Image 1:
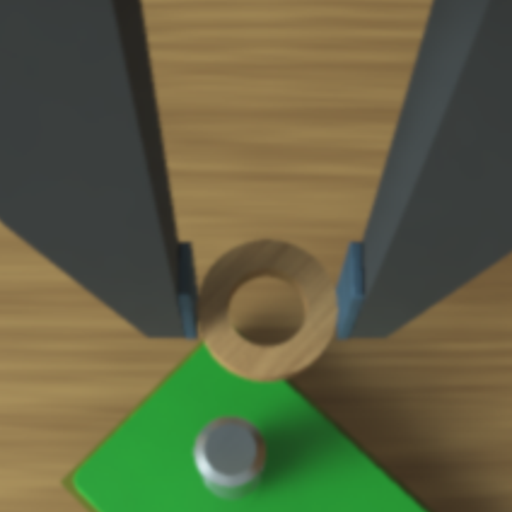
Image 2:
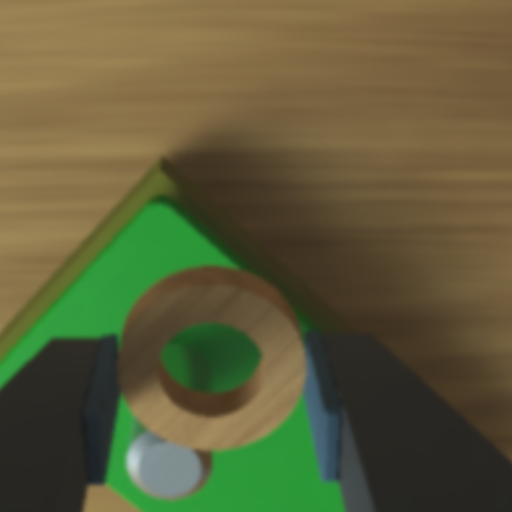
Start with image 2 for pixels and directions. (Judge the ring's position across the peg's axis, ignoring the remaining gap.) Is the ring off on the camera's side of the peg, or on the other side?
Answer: the camera's side
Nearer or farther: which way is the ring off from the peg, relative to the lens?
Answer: Nearer
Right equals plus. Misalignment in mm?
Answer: 6.1 mm
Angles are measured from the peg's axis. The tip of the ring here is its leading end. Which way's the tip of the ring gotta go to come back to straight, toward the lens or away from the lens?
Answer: Away
